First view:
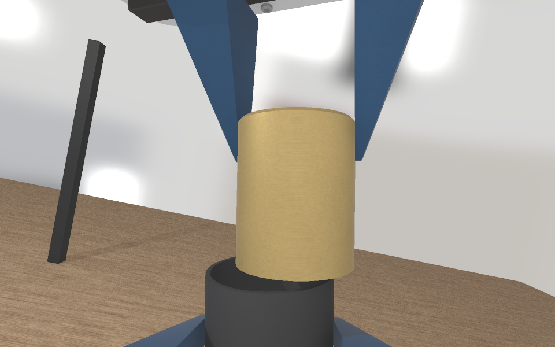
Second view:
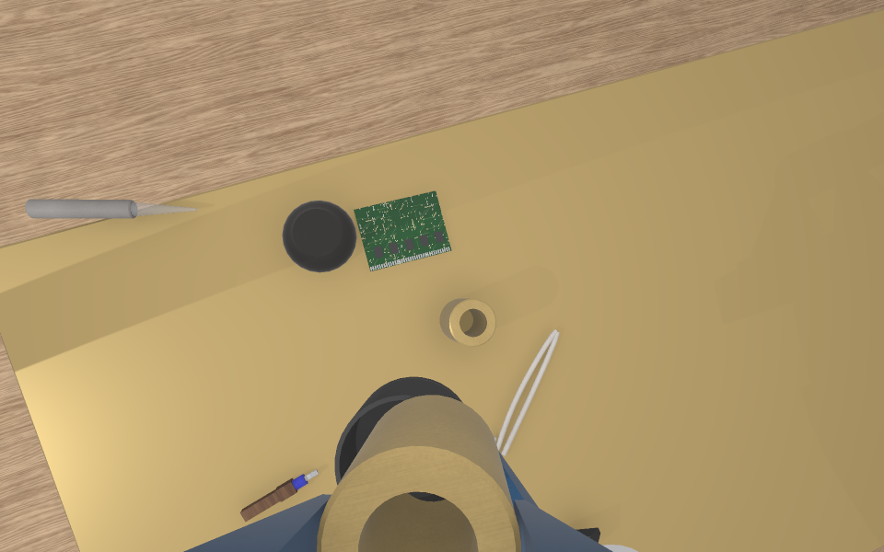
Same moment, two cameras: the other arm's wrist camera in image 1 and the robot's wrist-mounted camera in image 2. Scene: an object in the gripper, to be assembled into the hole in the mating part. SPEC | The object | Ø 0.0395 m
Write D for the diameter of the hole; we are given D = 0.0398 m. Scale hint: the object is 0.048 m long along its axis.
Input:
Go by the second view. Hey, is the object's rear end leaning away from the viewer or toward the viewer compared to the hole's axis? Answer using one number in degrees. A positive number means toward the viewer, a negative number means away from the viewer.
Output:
2
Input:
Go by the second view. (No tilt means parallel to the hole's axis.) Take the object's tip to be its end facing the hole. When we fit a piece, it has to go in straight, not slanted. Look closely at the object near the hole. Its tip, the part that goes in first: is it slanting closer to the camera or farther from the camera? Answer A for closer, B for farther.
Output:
B
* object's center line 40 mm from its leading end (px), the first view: (295, 145)
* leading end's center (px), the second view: (431, 462)
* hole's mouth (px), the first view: (269, 269)
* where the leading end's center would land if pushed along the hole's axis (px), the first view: (294, 269)
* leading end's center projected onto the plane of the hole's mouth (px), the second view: (432, 459)
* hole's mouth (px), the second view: (405, 466)
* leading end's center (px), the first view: (294, 262)
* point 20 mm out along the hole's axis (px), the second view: (396, 496)
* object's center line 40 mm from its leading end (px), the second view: (421, 531)
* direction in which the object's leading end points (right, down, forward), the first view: [-0.01, 1.00, -0.02]
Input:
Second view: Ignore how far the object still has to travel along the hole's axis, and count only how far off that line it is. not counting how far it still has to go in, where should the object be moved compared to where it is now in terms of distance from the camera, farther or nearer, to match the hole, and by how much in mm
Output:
farther, 3.8 mm
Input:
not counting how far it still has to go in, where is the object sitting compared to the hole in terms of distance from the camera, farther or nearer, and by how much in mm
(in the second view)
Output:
nearer, 3.8 mm
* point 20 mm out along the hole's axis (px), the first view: (270, 210)
